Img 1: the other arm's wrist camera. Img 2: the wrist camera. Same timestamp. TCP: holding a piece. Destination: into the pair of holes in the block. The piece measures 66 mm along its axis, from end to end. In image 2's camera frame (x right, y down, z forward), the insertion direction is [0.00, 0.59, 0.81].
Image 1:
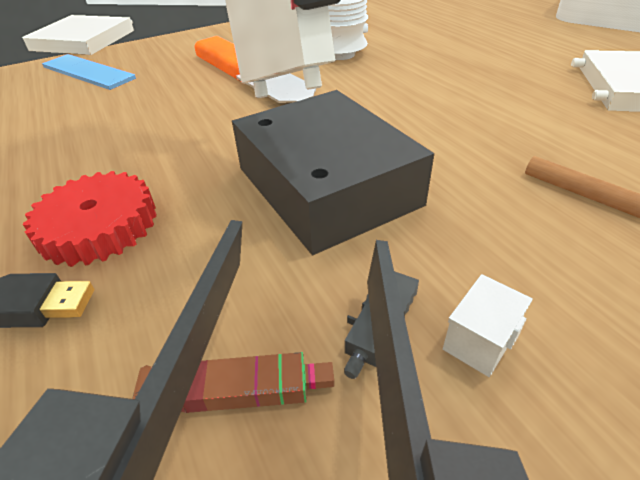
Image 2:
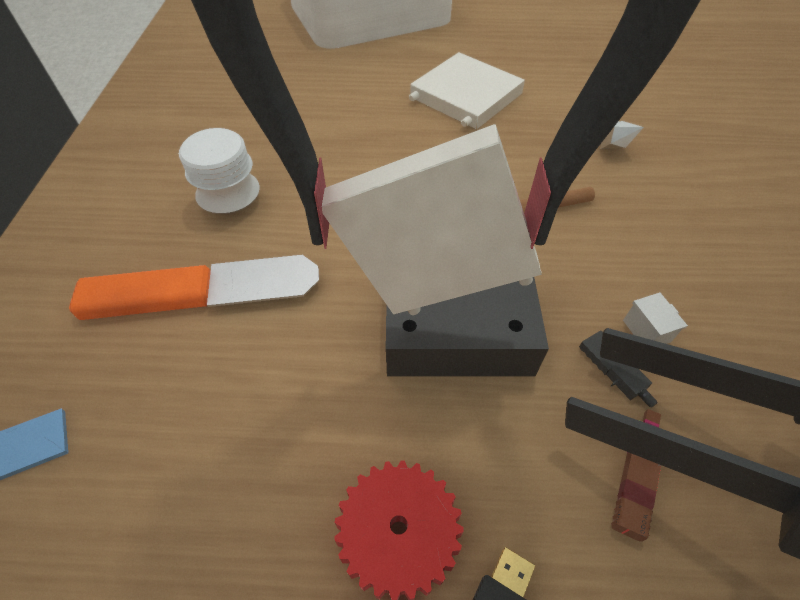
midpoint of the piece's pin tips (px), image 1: (284, 93)
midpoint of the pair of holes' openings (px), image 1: (290, 145)
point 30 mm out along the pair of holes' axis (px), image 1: (283, 71)
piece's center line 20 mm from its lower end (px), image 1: (274, 34)
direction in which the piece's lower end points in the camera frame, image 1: [0.16, 0.94, 0.30]
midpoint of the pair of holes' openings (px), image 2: (462, 325)
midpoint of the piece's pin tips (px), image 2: (468, 296)
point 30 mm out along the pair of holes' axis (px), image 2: (470, 283)
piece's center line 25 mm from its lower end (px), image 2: (447, 254)
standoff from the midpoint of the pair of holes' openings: 22 mm
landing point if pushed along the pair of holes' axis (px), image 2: (463, 326)
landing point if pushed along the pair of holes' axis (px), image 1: (289, 146)
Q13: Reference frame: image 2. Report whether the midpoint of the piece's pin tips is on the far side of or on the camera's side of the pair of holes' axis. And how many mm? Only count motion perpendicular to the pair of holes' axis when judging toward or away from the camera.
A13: 0 mm
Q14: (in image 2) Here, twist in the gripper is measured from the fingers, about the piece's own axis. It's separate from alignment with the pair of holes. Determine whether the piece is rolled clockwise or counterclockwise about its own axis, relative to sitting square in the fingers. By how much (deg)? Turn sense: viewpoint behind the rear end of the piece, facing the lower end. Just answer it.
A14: 1 deg clockwise
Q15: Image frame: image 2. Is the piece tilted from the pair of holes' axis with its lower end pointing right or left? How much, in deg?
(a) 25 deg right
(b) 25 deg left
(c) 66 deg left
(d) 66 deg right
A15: a
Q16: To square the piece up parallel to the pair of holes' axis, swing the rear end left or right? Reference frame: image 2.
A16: right
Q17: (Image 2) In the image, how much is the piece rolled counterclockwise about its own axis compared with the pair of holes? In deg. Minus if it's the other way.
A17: 0
